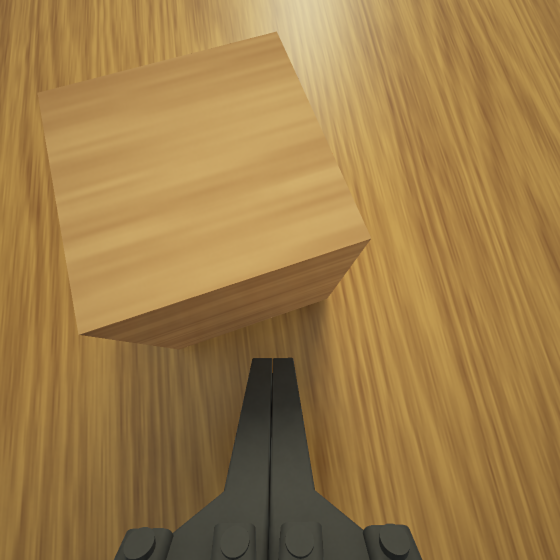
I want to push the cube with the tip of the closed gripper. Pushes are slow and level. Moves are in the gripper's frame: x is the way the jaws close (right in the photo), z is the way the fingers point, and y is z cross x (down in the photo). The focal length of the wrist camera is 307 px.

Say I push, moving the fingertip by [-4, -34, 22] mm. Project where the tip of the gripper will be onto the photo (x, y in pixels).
[262, 273]

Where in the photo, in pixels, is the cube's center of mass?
[218, 221]

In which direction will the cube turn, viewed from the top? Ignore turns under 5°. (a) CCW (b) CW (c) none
a

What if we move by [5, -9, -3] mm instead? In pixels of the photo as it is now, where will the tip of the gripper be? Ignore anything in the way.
[286, 364]

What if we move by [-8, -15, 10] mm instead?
[251, 331]
